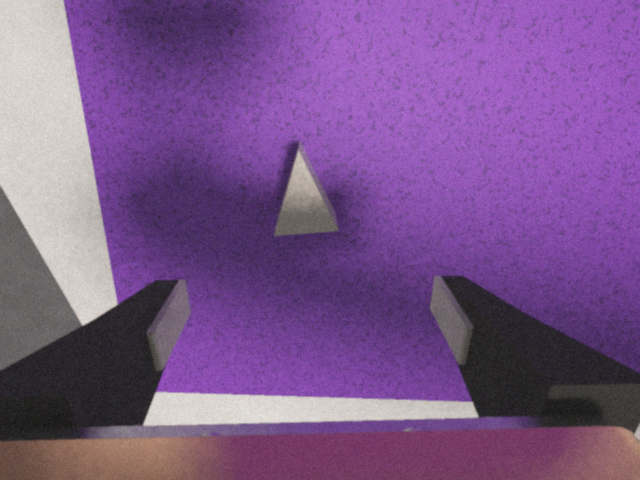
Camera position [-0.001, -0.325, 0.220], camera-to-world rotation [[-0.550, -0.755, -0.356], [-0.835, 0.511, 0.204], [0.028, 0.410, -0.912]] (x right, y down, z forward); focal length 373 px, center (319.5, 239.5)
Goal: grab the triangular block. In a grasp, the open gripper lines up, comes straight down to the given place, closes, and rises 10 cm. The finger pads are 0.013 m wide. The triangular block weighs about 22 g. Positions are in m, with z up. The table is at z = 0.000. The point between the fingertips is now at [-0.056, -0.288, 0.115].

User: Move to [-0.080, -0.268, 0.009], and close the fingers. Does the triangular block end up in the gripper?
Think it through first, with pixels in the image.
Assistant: Open fingertips: [239, 245] and [368, 243]
Their height above the table: 0.009 m
Way in: clear.
Between the pads: nothing. They close 0.009 m to the side of it.
Answer: No

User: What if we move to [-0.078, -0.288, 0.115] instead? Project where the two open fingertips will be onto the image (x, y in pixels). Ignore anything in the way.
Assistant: [230, 339] and [458, 335]

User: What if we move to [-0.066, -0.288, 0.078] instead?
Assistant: [228, 263] and [415, 261]

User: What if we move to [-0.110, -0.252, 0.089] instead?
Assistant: [223, 383] and [395, 380]

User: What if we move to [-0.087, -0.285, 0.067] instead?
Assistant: [255, 289] and [422, 287]

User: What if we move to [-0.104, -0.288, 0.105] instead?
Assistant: [276, 366] and [475, 362]

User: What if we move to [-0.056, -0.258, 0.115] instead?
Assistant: [121, 338] and [354, 333]

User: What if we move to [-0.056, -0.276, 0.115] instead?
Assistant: [159, 314] and [398, 310]
